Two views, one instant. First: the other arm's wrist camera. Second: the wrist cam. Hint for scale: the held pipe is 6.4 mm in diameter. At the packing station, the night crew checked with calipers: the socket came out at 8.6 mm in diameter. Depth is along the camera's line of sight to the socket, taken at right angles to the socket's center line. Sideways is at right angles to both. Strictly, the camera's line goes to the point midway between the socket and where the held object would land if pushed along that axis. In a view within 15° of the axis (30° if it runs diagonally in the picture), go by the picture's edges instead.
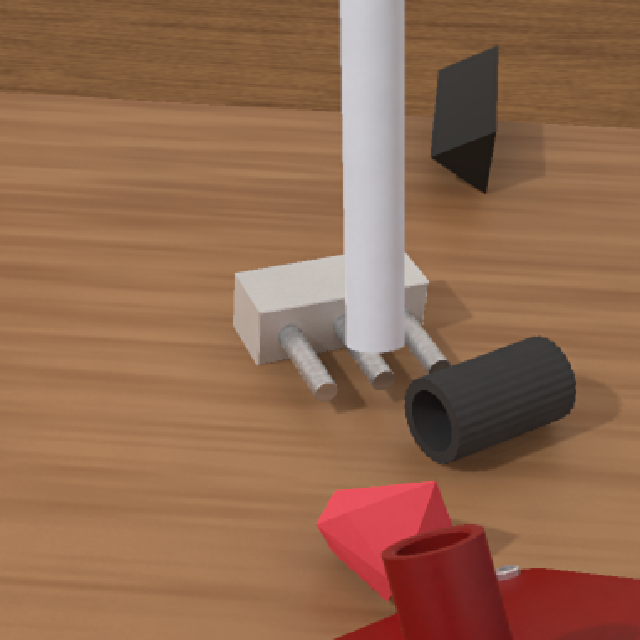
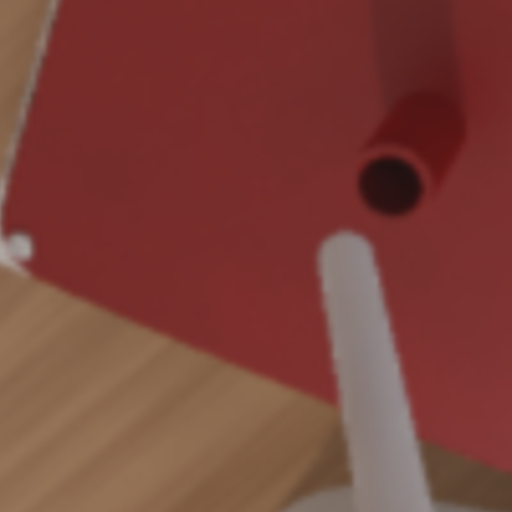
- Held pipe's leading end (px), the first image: (375, 344)
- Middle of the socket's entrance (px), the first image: (432, 541)
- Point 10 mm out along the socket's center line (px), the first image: (409, 456)
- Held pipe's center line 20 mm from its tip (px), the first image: (373, 160)
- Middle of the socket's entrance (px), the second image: (389, 186)
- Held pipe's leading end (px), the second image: (345, 257)
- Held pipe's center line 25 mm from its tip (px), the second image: (362, 346)
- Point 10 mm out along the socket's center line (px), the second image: (371, 214)
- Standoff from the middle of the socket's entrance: 23.1 mm
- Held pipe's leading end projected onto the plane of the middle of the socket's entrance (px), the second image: (389, 190)
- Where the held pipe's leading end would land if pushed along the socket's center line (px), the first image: (429, 542)

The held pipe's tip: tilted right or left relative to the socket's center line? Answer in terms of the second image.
Left

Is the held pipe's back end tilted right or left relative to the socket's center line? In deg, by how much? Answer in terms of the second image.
16° right

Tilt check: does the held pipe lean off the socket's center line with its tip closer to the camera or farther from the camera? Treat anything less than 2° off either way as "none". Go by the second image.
Farther

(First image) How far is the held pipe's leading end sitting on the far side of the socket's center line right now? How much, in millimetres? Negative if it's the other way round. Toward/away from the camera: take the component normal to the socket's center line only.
-0.3
